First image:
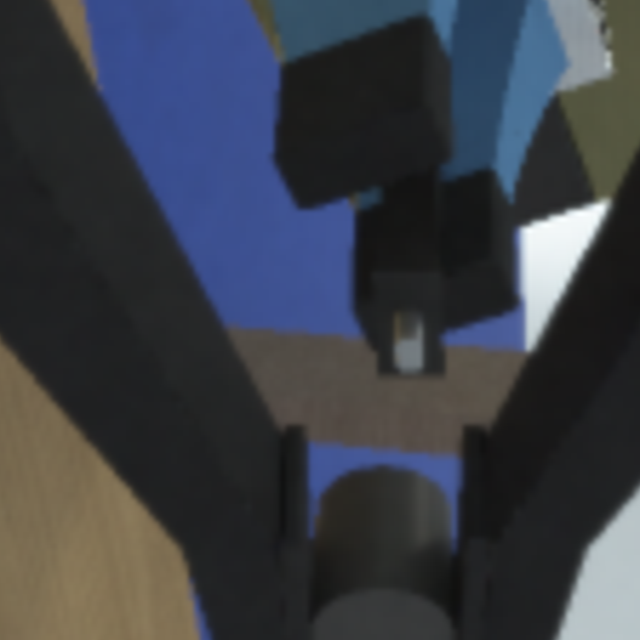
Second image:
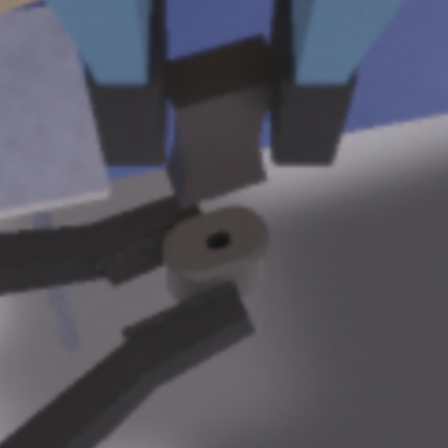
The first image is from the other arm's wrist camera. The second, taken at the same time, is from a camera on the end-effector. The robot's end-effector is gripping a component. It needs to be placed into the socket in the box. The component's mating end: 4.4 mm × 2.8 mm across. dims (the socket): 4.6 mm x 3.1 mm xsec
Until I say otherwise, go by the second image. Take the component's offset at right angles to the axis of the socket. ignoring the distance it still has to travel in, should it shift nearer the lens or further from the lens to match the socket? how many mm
further from the lens, 2.3 mm
